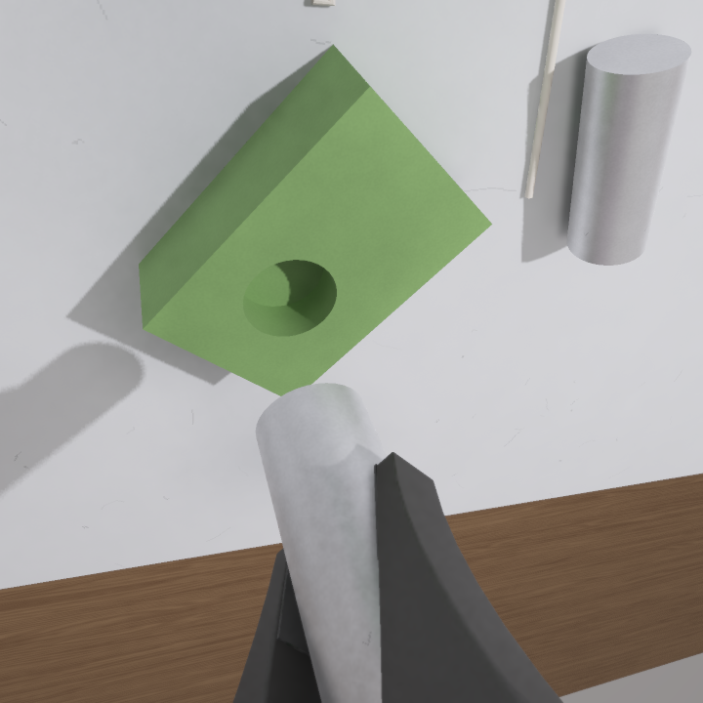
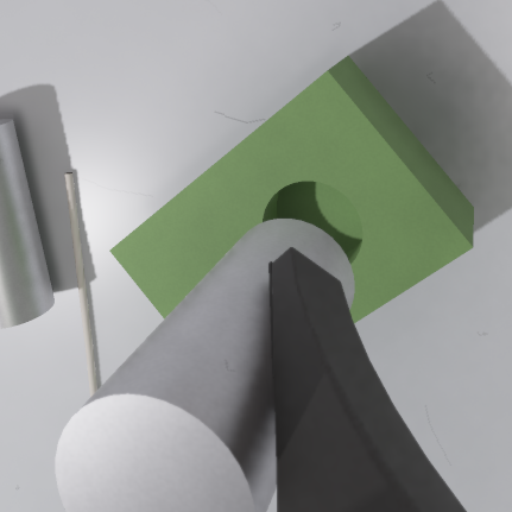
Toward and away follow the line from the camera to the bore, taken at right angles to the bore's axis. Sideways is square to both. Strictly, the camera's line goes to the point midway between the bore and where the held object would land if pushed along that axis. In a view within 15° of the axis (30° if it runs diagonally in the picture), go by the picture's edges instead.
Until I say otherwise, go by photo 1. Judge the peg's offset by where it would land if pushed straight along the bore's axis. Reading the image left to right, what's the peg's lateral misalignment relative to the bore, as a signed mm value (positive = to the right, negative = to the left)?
-5.6 mm

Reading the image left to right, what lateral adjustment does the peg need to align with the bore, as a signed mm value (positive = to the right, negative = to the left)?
+5.6 mm

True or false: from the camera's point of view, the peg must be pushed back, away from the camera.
False

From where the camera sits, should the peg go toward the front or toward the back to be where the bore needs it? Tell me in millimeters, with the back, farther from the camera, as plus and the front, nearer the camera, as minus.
-4.4 mm
